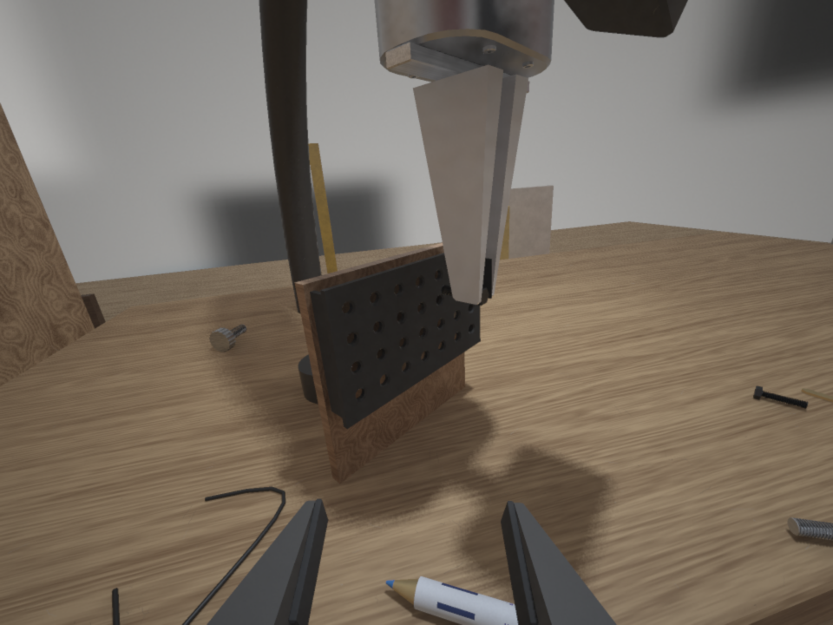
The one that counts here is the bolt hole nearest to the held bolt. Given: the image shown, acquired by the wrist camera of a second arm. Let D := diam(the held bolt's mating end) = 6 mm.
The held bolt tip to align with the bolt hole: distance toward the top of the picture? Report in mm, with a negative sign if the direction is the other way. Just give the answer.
+2
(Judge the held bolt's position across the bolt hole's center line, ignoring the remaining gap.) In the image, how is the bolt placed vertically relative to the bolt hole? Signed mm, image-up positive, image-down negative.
-2 mm
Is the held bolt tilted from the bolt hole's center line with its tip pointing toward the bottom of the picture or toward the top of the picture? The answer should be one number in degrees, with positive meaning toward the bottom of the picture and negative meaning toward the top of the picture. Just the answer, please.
0
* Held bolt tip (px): [443, 289]
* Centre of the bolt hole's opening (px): [420, 282]
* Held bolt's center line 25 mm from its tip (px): [478, 295]
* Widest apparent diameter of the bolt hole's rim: 11 px
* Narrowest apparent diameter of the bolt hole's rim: 7 px
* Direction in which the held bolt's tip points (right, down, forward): [-0.74, -0.18, 0.64]
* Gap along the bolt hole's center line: 18 mm
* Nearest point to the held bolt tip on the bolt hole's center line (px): [442, 285]
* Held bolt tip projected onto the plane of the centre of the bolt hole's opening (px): [421, 285]
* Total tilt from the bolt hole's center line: 0°
